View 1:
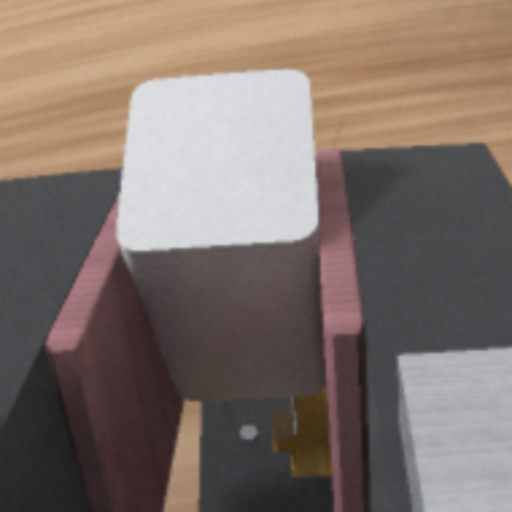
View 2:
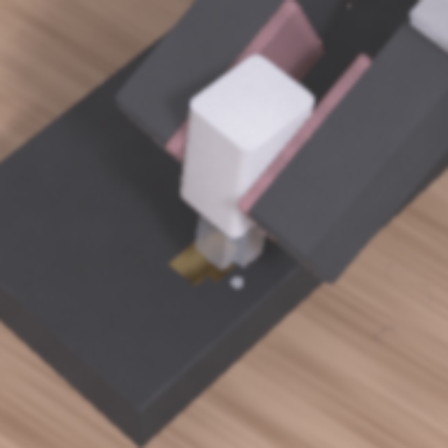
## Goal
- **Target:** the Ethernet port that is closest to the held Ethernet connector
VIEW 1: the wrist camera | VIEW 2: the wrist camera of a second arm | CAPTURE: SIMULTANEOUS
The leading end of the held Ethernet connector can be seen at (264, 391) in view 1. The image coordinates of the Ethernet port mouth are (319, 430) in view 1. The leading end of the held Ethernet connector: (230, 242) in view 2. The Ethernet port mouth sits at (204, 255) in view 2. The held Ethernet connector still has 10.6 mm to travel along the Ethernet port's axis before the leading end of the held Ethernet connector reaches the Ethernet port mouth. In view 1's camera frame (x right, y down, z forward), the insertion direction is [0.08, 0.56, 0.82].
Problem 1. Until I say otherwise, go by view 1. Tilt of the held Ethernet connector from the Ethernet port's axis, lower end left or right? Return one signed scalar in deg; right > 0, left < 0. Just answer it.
0
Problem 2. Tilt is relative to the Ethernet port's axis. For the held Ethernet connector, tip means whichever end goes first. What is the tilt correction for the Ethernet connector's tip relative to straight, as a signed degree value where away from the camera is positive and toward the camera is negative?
-4°
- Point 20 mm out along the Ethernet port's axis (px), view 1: (313, 338)
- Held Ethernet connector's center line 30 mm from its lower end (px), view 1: (232, 227)
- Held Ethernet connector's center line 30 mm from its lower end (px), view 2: (246, 137)
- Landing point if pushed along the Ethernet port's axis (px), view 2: (227, 272)
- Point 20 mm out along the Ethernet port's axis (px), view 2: (208, 195)
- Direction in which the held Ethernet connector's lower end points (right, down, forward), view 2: [-0.07, 0.54, 0.84]
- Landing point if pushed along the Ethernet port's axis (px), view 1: (272, 435)
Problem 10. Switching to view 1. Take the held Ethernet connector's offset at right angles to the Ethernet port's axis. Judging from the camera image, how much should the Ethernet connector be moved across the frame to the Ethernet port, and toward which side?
5.7 mm toward the right
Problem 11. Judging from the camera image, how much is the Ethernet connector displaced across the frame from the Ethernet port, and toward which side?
5.7 mm toward the left
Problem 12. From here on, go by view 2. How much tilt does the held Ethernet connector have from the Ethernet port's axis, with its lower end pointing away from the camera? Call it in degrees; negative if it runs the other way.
-3
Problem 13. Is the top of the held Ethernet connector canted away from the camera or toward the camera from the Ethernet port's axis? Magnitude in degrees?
Away, 3°
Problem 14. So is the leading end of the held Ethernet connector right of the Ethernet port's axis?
Yes
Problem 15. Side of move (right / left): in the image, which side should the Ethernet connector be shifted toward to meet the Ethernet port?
Left
